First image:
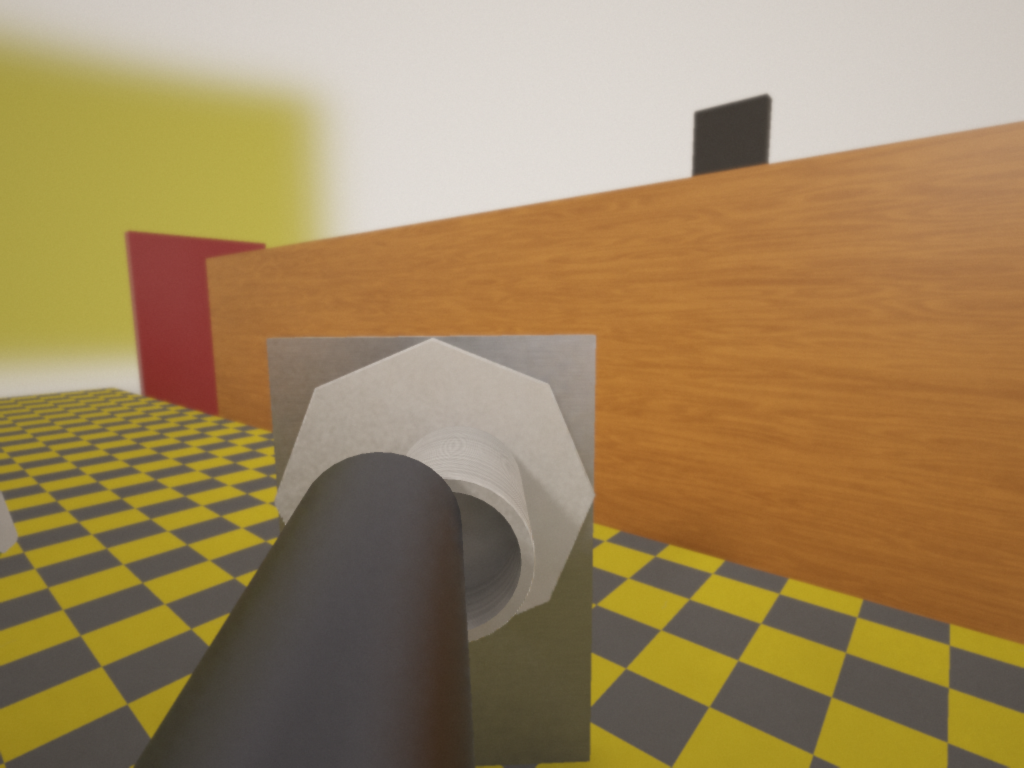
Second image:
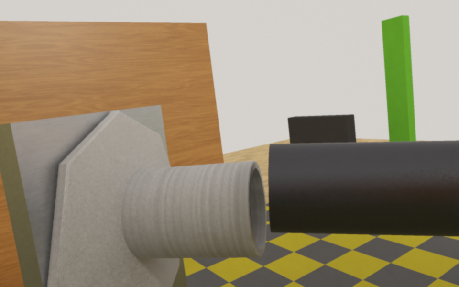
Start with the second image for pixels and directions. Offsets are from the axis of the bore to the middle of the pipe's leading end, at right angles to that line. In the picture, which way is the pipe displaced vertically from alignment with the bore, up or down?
Up

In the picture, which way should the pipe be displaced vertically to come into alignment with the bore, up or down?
Down

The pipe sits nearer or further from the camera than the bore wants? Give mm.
Nearer, 16 mm.

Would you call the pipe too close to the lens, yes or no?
Yes

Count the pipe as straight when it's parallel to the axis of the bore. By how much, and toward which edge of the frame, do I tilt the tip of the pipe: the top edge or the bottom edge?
3° toward the bottom edge

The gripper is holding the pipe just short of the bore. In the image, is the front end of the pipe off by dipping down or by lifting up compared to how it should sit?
up

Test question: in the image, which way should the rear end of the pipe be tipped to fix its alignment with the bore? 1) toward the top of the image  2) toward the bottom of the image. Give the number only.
1

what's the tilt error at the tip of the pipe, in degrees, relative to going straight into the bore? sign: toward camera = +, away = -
+5°

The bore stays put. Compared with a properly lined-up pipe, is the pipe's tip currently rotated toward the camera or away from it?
The tip is rotated 5° toward the camera.
